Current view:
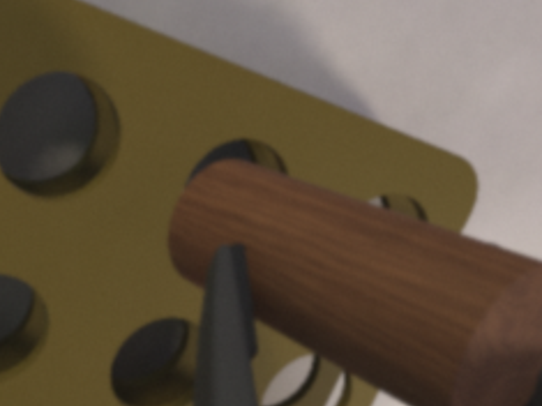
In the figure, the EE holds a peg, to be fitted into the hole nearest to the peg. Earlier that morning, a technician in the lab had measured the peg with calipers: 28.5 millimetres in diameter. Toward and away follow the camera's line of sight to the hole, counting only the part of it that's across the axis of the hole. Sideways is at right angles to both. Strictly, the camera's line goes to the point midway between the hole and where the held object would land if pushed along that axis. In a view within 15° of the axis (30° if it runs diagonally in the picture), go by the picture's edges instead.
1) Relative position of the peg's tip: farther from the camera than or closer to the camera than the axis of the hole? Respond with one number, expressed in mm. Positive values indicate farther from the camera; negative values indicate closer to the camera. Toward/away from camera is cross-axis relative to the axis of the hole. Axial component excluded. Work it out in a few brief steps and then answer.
Tip at (219, 223), hole at (236, 197)
Gap along the axis ≈ 23.4 mm
Pushed straight in, it lands at (176, 194)
Its miss has a component of 52.4 px closer to the camera
Scale that way ≈ 3.47 px/mm
Offset = 52.4 / 3.47 = 15.1 mm
=> -15.1

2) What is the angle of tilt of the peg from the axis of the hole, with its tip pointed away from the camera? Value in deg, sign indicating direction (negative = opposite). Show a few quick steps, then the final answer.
If it were straight, the peg would be seen about 33° from end-on
It's seen about 47° from end-on
Its back end leans 47 - 33 = 14° farther from the camera, so its tip points closer to the camera
=> -14

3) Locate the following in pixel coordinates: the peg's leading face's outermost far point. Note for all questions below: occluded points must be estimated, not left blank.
(256, 247)

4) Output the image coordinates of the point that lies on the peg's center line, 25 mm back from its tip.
(310, 264)

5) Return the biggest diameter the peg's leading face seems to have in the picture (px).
132

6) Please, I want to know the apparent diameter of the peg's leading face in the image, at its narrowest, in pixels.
91

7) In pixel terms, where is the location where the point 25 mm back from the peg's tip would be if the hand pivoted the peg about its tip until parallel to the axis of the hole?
(281, 265)
